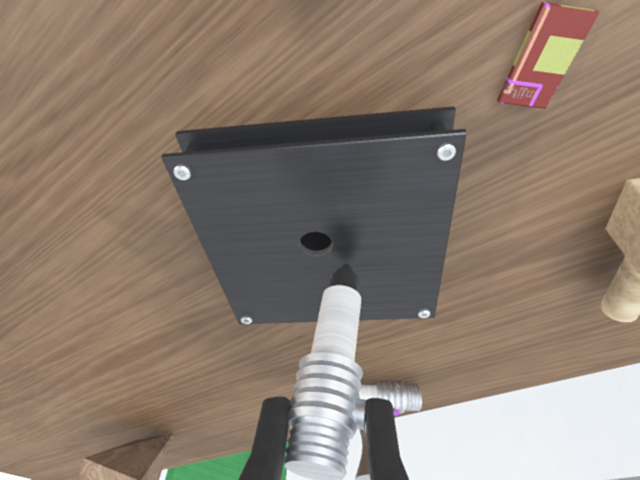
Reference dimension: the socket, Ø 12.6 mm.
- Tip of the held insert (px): (346, 268)
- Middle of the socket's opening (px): (315, 244)
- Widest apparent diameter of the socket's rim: 33 px
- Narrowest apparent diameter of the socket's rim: 23 px
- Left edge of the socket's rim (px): (299, 243)
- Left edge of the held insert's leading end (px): (340, 267)
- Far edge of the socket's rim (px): (316, 255)
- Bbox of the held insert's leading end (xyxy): [340, 263, 352, 272]
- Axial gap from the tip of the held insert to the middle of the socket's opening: 3 mm
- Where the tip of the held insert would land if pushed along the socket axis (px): (346, 262)
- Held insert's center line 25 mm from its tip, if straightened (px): (347, 321)

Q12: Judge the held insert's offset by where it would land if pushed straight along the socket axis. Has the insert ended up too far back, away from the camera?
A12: Yes

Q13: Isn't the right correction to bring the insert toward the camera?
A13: Yes

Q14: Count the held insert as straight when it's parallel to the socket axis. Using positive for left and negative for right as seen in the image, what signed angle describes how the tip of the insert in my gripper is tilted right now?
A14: -8°

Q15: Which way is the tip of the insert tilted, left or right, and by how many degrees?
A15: Right, 8 degrees
